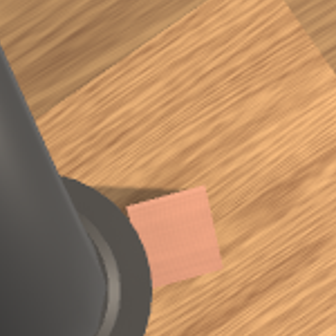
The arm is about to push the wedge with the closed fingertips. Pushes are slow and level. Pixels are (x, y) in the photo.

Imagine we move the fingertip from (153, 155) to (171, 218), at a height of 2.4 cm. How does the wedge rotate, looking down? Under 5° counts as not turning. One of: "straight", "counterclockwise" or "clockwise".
straight
